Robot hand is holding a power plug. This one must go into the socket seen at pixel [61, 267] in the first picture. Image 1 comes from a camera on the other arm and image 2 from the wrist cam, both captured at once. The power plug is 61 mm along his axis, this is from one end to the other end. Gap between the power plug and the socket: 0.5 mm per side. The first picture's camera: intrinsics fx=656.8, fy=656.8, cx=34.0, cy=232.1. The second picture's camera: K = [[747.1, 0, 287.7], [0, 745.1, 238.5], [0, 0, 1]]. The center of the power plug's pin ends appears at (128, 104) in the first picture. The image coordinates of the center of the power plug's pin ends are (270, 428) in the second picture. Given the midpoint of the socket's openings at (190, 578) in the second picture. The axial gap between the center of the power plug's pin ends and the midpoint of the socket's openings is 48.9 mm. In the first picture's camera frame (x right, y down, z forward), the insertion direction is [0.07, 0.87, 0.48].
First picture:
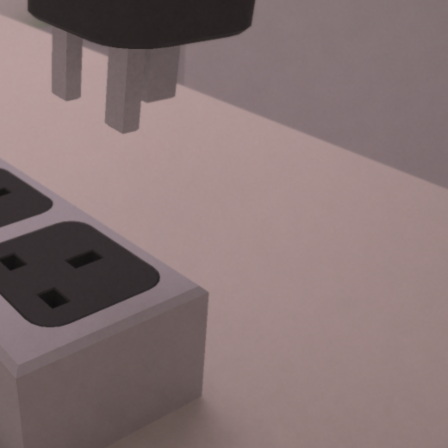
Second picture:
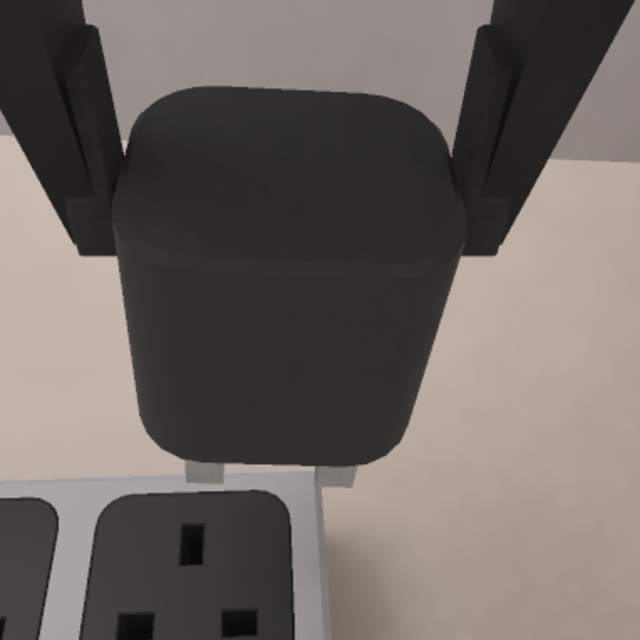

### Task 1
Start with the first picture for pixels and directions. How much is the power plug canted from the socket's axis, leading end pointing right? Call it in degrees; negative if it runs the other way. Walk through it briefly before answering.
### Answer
Leading end at (128, 104)
20 mm back along its center line: (134, 11)
If it were straight, that would be at (127, 10)
The difference has a component of 6.7 px right
At about 4.88 px/mm, that's 6.7 / 4.88 = 1.4 mm
Its top leans asin(1.4 / 20) = 4° that way, so its leading end points left
Answer: -4
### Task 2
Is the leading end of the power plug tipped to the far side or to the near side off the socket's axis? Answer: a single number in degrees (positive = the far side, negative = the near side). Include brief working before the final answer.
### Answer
If it were straight, the power plug would be seen about 72° from end-on
It's seen about 70° from end-on
Its top leans 72 - 70 = 2° to the near side, so its leading end points to the far side
Answer: 2
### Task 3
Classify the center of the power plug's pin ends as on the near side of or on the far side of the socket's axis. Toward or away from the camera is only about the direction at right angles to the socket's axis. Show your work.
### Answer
The first picture: leading end at (128, 104), socket at (61, 267)
The second picture: leading end at (270, 428), socket at (190, 578)
Let g be the gap along the axis, d the offset away from the first picture's camera, and s the offset to the right in the first picture
s ≈ 17.6 mm
In the first picture it looks 35.2 mm out along the axis: 0.85 g + 0.53 d - 0.03 s = 35.2
In the second picture it looks 20.4 mm across the axis (right is positive): -0.62 d + 0.78 s = 20.4
Solving: g = 48.7 mm, d = -10.8 mm
Answer: near side
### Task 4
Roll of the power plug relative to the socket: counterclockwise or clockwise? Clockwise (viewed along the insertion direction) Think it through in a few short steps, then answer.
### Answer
Across its leading end, its midline runs from (84, 113) to (169, 95)
Matched to the socket, that would run from (85, 113) to (168, 95)
So it's rolled about 2° clockwise
Answer: clockwise
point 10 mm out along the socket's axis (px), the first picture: (59, 235)
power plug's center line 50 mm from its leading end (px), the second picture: (286, 227)
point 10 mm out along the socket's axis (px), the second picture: (185, 561)
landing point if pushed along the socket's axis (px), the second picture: (274, 536)
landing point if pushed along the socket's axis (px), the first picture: (128, 287)
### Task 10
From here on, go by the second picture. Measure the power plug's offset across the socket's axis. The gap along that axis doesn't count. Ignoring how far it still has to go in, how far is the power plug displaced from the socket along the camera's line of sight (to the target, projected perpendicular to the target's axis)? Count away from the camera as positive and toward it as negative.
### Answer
+5.6 mm
